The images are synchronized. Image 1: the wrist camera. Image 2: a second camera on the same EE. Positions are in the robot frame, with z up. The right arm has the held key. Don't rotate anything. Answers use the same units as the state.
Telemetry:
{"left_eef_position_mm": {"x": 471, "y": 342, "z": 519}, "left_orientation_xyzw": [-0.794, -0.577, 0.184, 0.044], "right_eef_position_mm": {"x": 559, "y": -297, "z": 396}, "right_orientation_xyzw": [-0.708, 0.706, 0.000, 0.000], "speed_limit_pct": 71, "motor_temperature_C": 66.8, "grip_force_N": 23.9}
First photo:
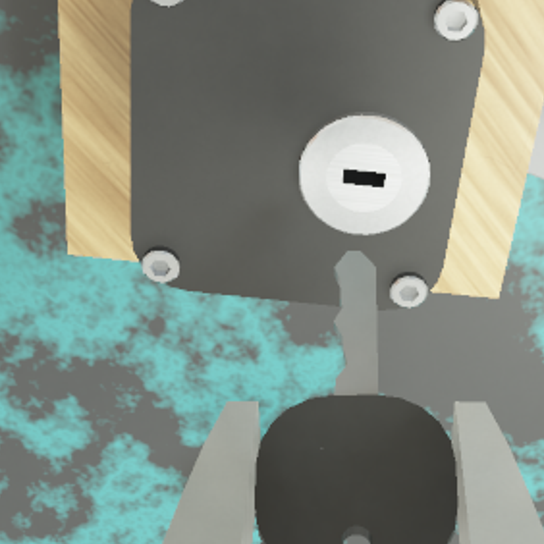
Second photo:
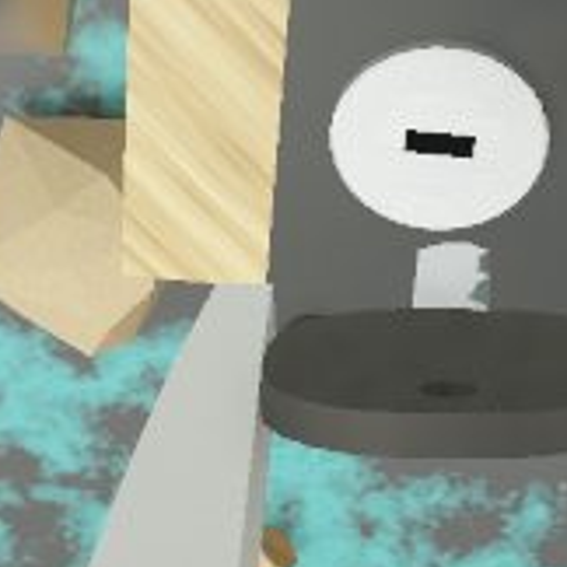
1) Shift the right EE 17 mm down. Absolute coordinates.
{"x": 559, "y": -297, "z": 379}
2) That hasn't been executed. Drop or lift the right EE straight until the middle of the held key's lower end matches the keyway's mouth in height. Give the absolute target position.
{"x": 559, "y": -297, "z": 375}
